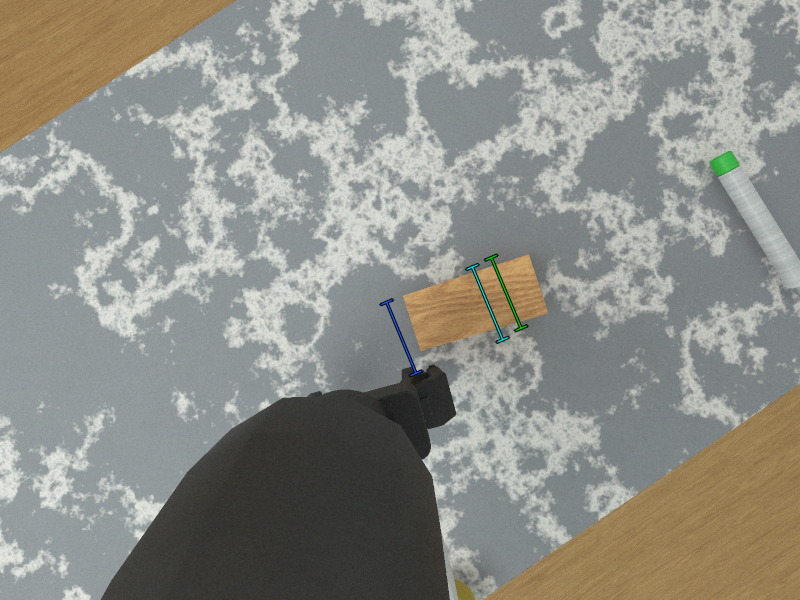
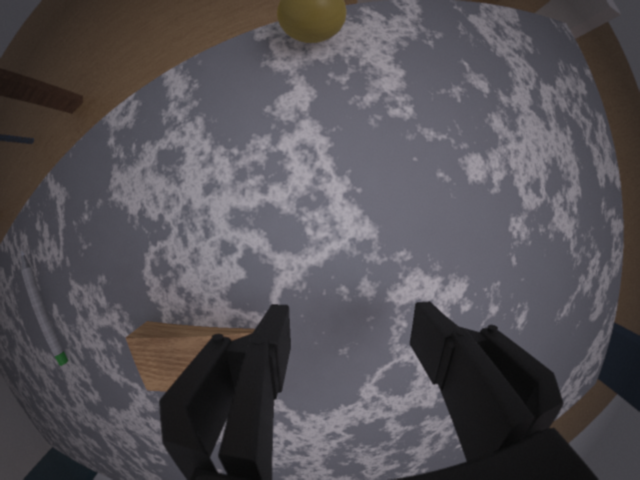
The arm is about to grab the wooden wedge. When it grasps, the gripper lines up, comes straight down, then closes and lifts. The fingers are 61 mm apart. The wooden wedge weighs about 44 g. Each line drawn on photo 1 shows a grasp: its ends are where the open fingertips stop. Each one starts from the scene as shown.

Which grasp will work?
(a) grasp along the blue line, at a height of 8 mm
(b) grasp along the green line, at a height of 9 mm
(b)
